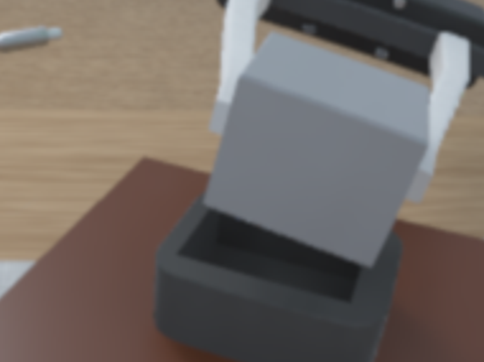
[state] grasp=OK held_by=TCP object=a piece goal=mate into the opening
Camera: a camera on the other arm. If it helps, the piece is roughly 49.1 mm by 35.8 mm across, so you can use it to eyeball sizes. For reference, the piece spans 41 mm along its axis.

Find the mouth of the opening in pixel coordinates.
[279, 242]

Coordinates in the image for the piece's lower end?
[299, 203]

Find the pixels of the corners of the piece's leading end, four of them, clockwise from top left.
[239, 149], [380, 201], [368, 266], [206, 205]

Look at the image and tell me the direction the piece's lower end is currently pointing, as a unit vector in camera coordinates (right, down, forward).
[-0.19, 0.84, 0.51]

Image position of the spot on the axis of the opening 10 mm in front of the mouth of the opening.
[284, 215]

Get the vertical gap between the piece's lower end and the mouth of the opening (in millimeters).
15.1 mm

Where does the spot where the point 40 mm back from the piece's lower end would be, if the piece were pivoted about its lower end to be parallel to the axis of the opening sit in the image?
[318, 75]

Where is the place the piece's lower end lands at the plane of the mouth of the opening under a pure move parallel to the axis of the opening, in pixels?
[292, 245]

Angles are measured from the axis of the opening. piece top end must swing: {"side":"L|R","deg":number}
{"side":"L","deg":10}

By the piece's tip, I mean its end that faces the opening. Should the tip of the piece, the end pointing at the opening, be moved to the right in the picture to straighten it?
Yes

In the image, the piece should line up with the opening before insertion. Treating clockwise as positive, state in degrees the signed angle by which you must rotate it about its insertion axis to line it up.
+3°

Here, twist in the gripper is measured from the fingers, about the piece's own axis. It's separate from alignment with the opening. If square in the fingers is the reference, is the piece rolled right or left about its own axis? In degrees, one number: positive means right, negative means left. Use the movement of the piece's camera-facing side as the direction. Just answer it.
-2

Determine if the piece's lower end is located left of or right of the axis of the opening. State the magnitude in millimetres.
right, 3.9 mm

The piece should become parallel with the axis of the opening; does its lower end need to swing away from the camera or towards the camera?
towards
